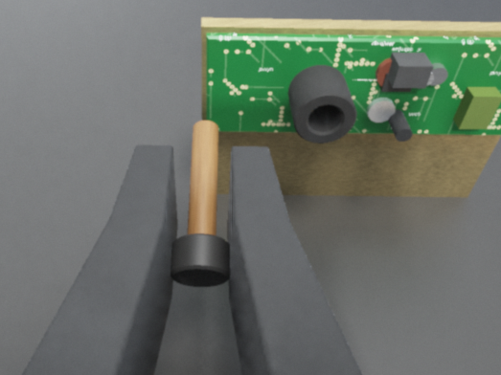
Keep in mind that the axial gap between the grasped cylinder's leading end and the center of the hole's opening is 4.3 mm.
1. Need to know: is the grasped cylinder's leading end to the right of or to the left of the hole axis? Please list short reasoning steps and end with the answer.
Tip at [205, 126], hole at [325, 120]
Gap along the axis ≈ 4.3 mm
Pushed straight in, it lands at [206, 115]
Its miss has a component of 117.6 px to the left
Scale that way ≈ 4.47 px/mm
Offset = 117.6 / 4.47 = 26.3 mm
=> Left

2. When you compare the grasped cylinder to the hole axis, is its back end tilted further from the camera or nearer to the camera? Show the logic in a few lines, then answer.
Tip at [205, 126]
30 mm back along its center line: [200, 257]
If it were straight, that would be at [202, 233]
The difference has a component of 28.9 px further from the camera
At about 3.64 px/mm, that's 28.9 / 3.64 = 7.9 mm
Its back end leans asin(7.9 / 30) = 15° that way, so its tip points nearer to the camera
=> Further

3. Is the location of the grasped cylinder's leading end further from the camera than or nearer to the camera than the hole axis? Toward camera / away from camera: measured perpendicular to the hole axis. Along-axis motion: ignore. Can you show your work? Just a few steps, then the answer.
Tip at [205, 126], hole at [325, 120]
Gap along the axis ≈ 4.3 mm
Pushed straight in, it lands at [206, 115]
Its miss has a component of 21.3 px nearer to the camera
Scale that way ≈ 3.58 px/mm
Offset = 21.3 / 3.58 = 5.9 mm
=> Nearer

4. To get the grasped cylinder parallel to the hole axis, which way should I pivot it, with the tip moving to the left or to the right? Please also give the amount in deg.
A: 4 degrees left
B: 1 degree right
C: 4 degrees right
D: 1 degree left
A
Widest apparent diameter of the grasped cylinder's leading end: 25 px
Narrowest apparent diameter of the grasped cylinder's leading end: 15 px
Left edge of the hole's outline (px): [308, 122]
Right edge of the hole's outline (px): [342, 118]
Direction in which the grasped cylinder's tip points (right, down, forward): [0.02, -0.85, 0.52]
